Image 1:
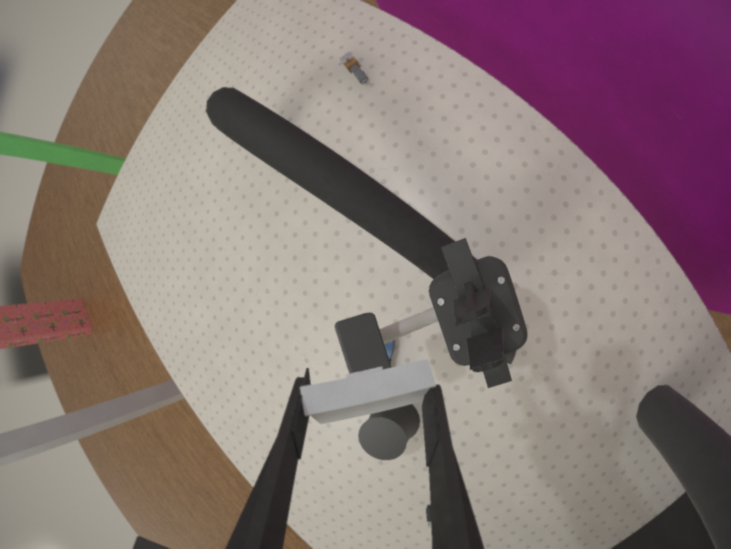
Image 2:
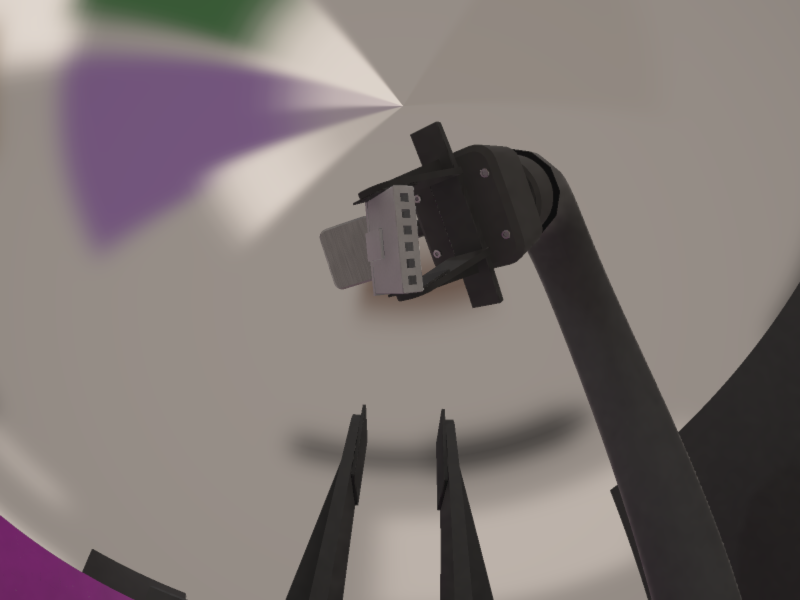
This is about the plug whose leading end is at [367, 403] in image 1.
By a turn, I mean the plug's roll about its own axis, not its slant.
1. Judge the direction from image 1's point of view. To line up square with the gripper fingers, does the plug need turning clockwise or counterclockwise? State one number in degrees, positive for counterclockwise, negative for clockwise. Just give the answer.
-16
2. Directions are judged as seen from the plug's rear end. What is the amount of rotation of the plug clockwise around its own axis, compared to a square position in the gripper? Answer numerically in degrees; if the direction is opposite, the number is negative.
-16
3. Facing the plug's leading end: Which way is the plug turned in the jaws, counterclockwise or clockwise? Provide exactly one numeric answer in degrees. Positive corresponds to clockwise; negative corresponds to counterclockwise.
16
